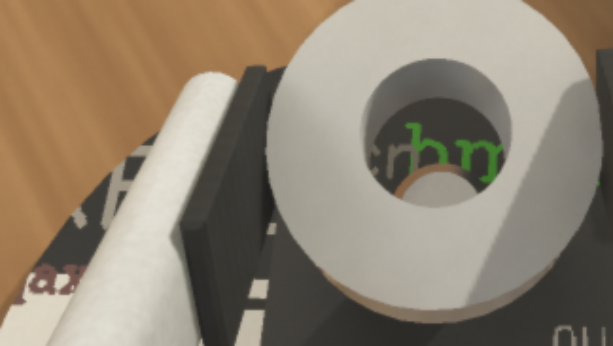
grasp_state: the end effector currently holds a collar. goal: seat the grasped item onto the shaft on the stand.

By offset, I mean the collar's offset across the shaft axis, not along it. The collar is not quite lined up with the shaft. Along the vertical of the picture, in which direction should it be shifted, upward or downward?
Downward
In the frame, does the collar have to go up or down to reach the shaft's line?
It has to go down in the frame.
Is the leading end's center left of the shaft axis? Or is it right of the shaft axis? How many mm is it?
left, 0.2 mm
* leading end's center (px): (437, 162)
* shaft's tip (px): (440, 213)
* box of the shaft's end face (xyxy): [398, 171, 481, 256]
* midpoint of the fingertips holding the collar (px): (435, 114)
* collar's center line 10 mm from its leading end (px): (436, 139)
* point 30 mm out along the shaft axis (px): (425, 148)
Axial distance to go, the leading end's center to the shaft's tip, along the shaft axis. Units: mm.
Unclear when looking along the axis: roughly 0 to 10 mm. A look from the side would help.
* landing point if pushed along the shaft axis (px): (439, 175)
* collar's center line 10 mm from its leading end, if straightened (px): (433, 139)
